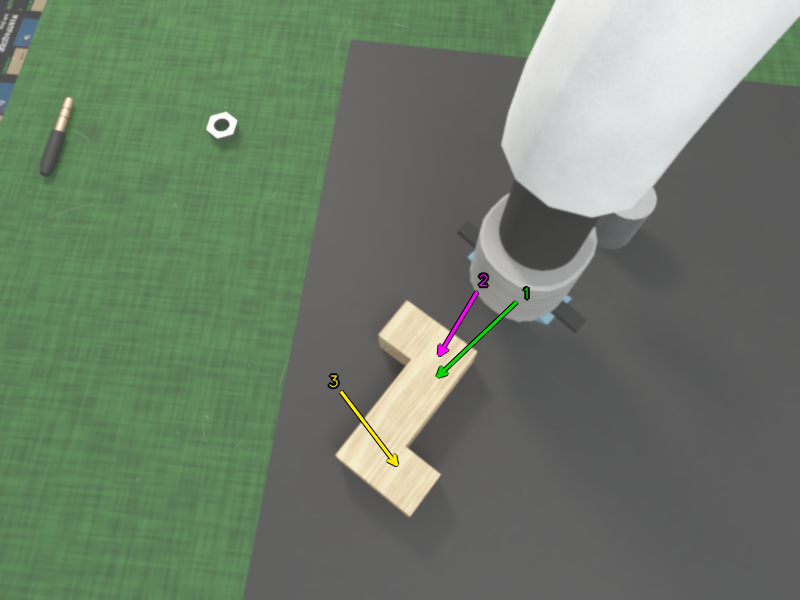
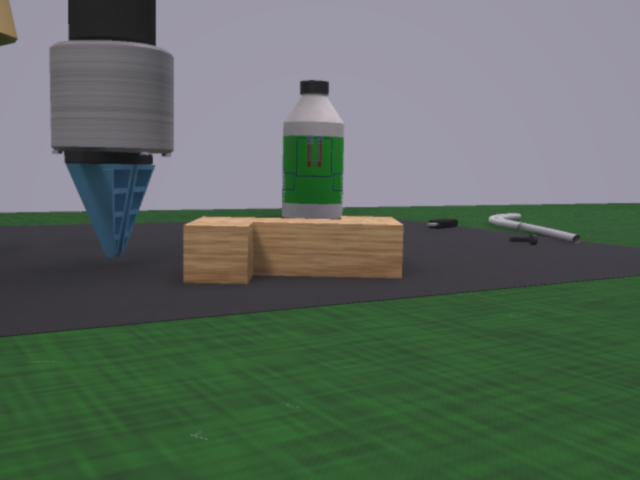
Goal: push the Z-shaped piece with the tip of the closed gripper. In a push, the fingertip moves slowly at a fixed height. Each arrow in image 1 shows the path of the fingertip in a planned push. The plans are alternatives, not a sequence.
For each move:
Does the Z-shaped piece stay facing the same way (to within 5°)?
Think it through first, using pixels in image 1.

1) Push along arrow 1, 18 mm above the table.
Center of mass: (408, 406)
Path: (515, 302) to (438, 376)
The line of the push goes through the center of mass.
That leaves almost no lever to turn it.
Answer: Yes.

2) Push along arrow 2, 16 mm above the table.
Center of mass: (408, 406)
Path: (476, 292) to (439, 354)
The line of the push goes through the center of mass.
That leaves almost no lever to turn it.
Answer: Yes.
